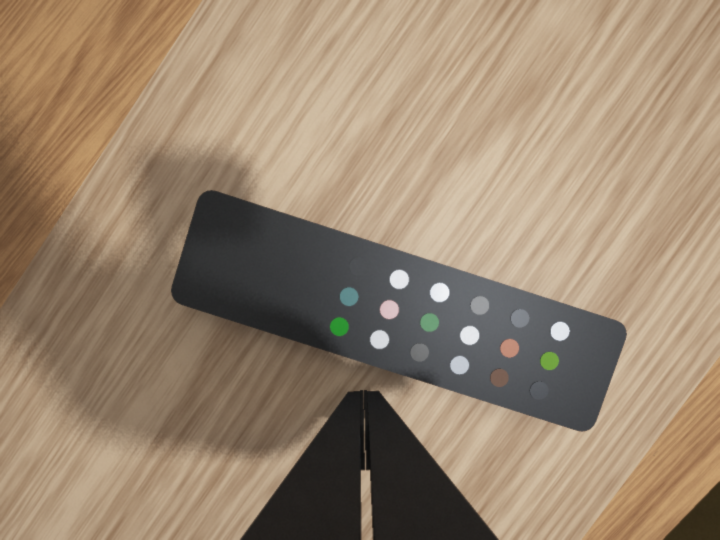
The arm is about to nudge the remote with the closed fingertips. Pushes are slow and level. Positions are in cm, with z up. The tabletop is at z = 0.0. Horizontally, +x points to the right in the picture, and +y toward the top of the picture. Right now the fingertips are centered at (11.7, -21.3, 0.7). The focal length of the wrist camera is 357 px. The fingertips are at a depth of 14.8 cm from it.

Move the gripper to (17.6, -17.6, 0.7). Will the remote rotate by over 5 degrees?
Yes.
